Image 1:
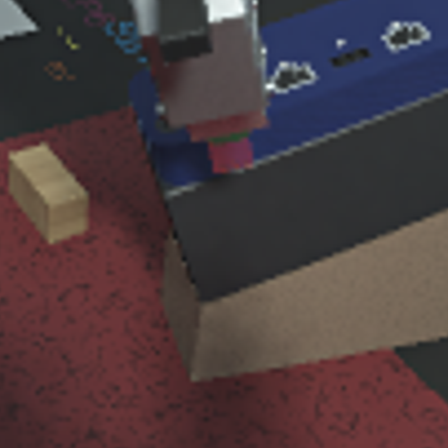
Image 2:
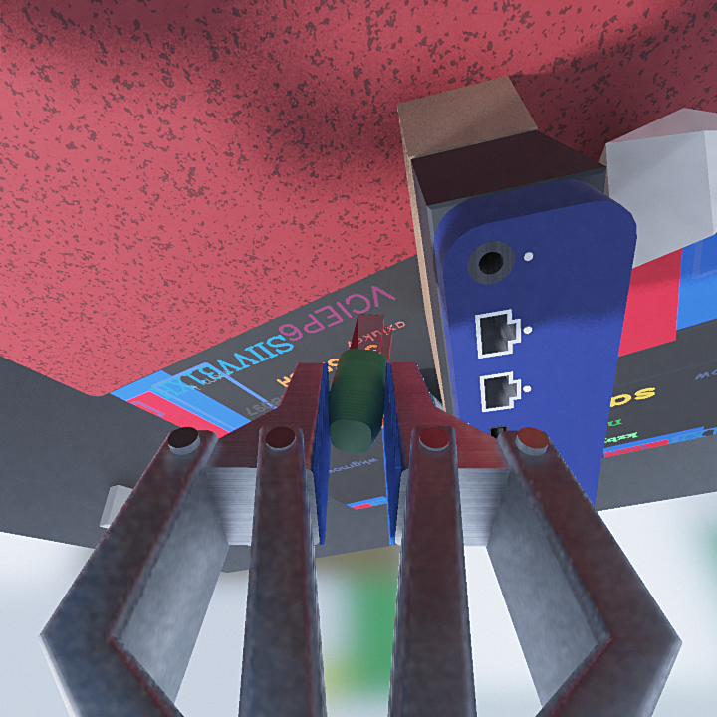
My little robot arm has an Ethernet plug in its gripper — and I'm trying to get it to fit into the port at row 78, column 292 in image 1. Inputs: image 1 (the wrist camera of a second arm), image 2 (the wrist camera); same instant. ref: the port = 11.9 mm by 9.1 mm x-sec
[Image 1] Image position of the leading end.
(233, 162)
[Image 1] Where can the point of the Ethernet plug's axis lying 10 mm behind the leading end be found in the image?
(229, 140)
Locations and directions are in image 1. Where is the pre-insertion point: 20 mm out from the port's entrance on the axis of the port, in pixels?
(282, 29)
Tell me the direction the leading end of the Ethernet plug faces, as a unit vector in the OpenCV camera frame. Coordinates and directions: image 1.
[0.11, 0.76, 0.65]
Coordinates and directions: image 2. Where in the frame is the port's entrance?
(496, 392)
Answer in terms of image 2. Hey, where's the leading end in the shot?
(370, 332)
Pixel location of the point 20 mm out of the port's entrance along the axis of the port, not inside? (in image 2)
(515, 444)
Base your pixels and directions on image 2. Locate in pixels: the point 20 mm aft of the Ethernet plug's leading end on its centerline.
(360, 385)
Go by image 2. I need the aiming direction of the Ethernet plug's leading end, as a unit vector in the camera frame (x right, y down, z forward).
[0.15, -0.64, 0.76]
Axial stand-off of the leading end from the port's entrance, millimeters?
3.3 mm
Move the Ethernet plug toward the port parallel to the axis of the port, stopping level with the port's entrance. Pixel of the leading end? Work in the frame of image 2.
(370, 325)
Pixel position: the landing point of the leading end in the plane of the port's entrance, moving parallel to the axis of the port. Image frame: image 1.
(235, 170)
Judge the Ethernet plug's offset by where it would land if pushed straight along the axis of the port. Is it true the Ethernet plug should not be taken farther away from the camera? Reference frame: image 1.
No
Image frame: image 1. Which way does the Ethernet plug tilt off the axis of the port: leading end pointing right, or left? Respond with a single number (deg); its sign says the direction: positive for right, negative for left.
-4
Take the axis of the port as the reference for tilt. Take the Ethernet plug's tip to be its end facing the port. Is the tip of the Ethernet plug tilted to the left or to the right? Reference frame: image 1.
The tip is tilted to the left.
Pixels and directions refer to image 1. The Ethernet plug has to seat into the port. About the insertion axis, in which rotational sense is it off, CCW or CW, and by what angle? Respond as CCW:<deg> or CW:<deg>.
CW:13
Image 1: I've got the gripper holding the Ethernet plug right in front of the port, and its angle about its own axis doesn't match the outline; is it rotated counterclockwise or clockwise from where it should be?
It's rotated 13° clockwise from where it should be.
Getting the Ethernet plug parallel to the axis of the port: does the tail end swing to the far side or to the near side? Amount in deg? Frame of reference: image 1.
far side, 7°
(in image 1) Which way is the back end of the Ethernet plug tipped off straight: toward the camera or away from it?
The back end is tipped toward the camera.
